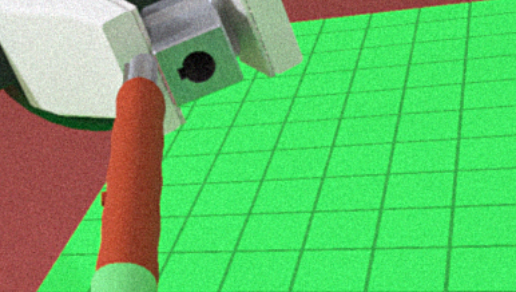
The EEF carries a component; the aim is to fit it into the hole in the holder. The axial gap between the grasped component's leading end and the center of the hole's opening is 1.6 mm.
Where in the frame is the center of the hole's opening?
[198, 66]
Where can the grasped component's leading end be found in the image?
[143, 65]
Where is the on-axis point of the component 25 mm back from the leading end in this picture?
[137, 149]
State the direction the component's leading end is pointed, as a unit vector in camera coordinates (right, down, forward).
[0.07, -0.54, 0.84]
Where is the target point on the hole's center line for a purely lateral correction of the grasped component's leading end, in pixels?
[199, 70]
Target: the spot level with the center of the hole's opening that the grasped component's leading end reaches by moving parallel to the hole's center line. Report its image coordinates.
[143, 62]
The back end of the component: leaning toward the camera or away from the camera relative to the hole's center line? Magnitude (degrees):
9° away
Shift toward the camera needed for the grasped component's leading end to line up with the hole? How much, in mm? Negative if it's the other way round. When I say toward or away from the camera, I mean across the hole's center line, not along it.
-3
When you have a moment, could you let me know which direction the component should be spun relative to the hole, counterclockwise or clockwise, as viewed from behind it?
Counterclockwise
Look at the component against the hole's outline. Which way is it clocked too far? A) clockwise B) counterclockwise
A
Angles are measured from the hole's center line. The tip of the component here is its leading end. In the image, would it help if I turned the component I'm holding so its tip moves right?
No
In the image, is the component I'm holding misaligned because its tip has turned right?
Yes
